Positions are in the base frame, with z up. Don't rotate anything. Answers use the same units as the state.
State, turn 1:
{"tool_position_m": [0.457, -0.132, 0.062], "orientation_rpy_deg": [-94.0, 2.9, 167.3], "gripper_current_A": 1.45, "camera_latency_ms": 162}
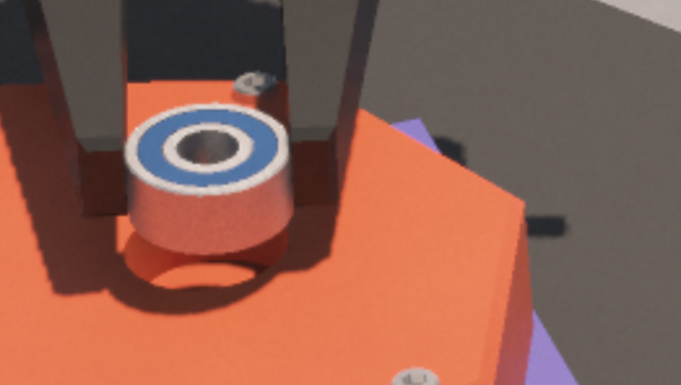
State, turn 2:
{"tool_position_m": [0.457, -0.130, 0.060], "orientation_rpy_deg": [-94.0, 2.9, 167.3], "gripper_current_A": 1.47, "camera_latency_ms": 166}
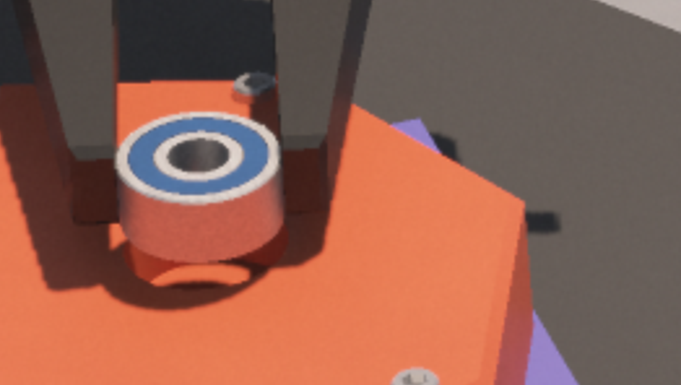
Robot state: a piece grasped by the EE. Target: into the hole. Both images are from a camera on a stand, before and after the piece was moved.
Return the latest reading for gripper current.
1.47 A
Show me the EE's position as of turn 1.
[0.457, -0.132, 0.062]
